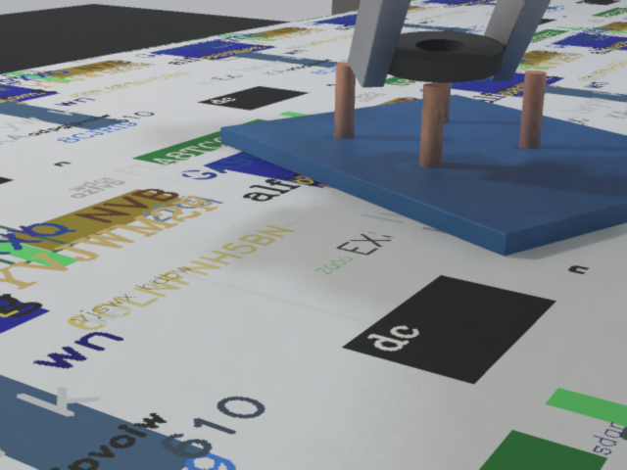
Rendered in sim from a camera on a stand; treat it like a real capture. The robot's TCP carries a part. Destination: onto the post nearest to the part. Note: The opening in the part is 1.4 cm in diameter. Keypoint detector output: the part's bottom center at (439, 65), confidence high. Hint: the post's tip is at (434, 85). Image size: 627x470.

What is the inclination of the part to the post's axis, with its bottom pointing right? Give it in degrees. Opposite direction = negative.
1
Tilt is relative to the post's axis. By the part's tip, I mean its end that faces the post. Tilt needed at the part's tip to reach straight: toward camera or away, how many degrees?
Toward, 6°
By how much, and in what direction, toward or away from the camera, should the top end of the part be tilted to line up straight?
6° away from the camera
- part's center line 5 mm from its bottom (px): (440, 48)
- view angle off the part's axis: 75°
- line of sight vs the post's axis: 80°
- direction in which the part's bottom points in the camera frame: [0.01, 0.90, 0.43]
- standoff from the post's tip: 5.4 mm
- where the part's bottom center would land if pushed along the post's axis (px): (438, 85)
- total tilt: 6°
